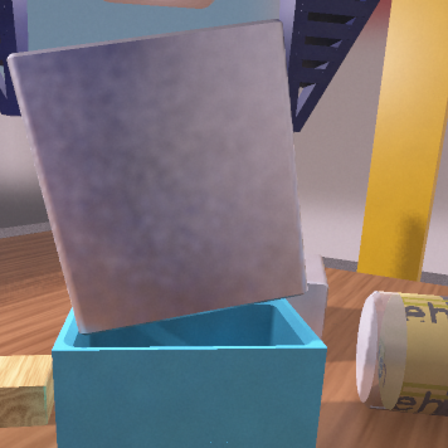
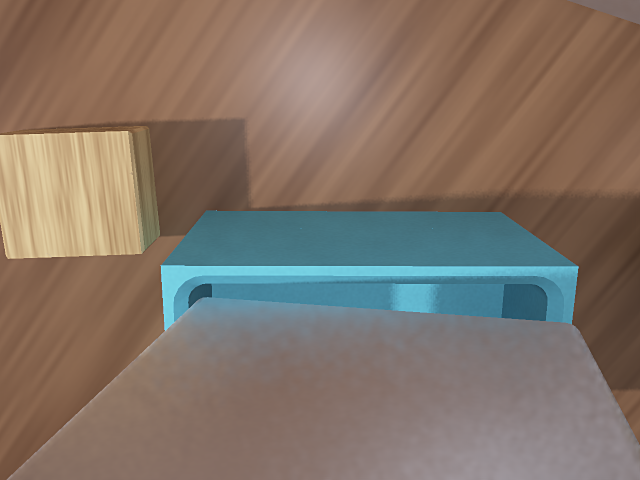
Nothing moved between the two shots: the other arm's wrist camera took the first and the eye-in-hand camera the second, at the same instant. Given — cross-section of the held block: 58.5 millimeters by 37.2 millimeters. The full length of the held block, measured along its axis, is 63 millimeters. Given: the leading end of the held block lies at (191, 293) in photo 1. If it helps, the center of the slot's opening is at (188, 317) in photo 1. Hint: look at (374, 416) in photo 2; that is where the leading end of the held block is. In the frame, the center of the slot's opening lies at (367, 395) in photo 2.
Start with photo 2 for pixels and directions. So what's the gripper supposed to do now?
Swing the held block's tail end 11° right, pivoting on its leading end. Shift the held block 0.5 mm left. Then push it straight in.
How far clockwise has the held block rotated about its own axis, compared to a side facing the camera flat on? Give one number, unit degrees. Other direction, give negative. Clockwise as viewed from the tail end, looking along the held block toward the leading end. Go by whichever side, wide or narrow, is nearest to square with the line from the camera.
-8
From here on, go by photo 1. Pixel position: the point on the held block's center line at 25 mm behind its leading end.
(175, 205)
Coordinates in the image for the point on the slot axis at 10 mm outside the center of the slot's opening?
(189, 284)
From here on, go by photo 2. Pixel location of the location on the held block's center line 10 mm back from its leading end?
(367, 453)
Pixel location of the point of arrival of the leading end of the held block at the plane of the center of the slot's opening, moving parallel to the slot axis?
(370, 394)
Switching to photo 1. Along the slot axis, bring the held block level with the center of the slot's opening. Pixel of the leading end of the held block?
(190, 317)
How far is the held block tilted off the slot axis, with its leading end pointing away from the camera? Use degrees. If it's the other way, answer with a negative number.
2
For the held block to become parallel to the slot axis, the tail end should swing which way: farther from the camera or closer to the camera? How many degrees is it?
2° farther
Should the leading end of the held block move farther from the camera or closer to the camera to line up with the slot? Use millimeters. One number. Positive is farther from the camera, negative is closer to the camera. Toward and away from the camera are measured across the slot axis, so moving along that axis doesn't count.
-0.2
